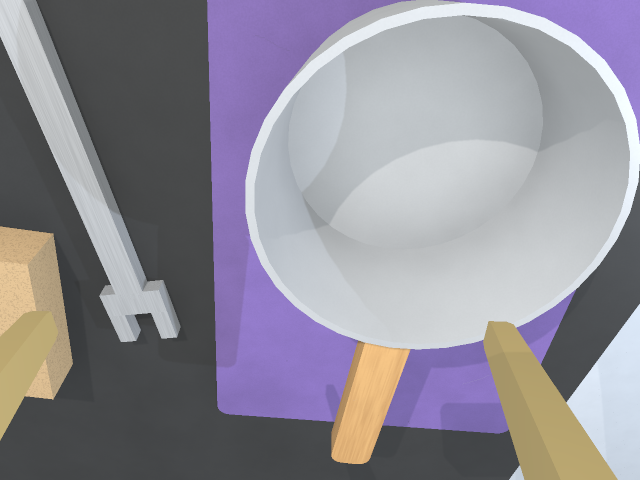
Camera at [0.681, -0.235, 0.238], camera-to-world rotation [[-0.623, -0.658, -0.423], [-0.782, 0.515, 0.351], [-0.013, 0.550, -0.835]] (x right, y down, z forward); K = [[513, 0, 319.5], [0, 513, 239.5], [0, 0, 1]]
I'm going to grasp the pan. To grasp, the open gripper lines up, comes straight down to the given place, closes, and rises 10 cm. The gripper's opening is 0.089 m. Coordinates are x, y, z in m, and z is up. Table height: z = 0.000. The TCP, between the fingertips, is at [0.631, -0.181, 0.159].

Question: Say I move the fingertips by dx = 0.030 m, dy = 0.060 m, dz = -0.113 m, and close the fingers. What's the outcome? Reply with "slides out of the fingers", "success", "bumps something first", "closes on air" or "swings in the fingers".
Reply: bumps something first
